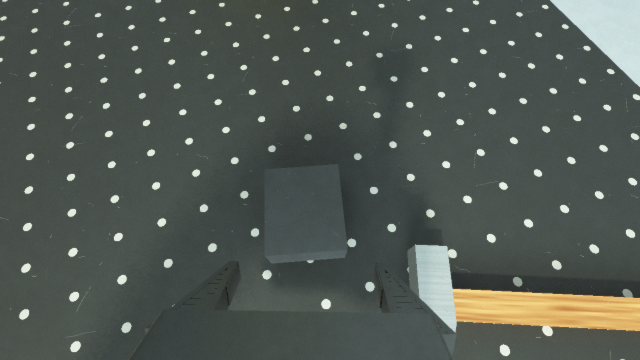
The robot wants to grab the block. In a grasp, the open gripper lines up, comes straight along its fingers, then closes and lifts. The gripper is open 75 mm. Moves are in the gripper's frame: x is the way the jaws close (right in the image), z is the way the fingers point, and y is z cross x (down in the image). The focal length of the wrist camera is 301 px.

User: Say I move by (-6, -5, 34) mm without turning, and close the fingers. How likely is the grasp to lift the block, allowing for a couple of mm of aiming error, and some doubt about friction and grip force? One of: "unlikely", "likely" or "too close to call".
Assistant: unlikely

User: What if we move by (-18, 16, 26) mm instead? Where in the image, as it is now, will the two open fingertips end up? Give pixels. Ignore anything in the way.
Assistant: (225, 265) and (338, 267)
